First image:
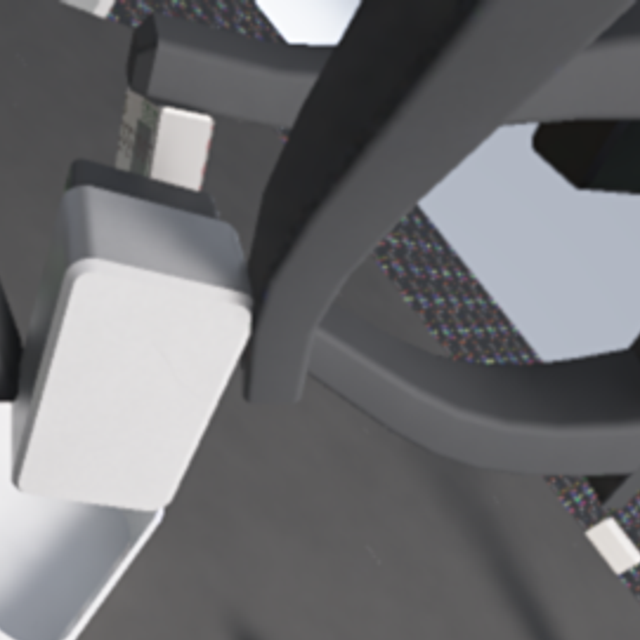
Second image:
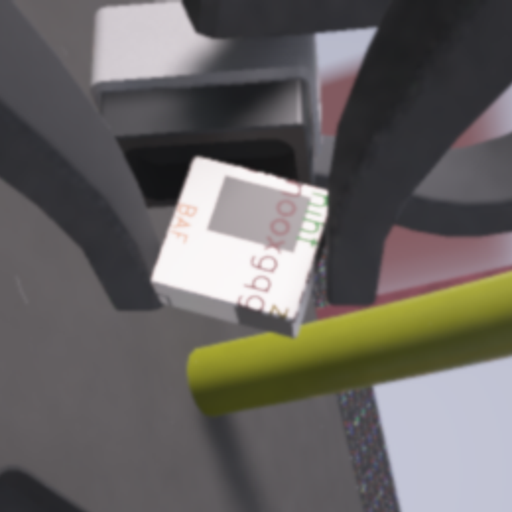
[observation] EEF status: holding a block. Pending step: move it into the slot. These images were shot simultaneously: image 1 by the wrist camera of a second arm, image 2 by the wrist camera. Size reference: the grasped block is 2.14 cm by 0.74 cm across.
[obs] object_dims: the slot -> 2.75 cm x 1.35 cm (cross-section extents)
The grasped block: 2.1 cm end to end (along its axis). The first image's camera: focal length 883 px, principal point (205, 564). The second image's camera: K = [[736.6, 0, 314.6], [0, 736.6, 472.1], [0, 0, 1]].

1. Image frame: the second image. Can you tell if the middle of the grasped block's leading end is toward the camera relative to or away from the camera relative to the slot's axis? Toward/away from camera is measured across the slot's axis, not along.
toward
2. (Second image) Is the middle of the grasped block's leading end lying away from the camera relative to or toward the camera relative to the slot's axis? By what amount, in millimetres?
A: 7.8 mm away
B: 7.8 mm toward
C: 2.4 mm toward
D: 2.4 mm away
B
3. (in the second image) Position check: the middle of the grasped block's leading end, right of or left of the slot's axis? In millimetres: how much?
right, 8.4 mm
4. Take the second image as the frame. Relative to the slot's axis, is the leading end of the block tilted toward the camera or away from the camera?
toward
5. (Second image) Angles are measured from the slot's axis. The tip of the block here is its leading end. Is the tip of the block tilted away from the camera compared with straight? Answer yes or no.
no
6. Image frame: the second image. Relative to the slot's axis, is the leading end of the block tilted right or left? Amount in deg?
right, 17°
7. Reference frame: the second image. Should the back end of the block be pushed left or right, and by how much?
Right, 17°
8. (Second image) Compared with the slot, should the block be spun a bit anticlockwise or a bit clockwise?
anticlockwise
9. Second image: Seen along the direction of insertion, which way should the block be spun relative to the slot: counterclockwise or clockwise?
It should be spun counterclockwise.
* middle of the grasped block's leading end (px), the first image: (171, 200)
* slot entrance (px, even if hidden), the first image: (111, 286)
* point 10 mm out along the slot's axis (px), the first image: (106, 244)
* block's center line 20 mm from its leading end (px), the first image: (140, 168)
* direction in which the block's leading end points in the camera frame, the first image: [0.27, 0.57, -0.78]
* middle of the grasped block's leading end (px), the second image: (265, 187)
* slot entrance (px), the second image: (212, 171)
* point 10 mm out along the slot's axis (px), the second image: (211, 225)
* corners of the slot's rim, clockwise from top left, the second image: (114, 149), (292, 136), (300, 191), (140, 201)
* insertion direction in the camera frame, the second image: [-0.02, -0.97, 0.25]
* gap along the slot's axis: 8.3 mm
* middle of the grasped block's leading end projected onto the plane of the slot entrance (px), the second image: (265, 141)
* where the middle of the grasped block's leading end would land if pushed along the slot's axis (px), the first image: (178, 235)
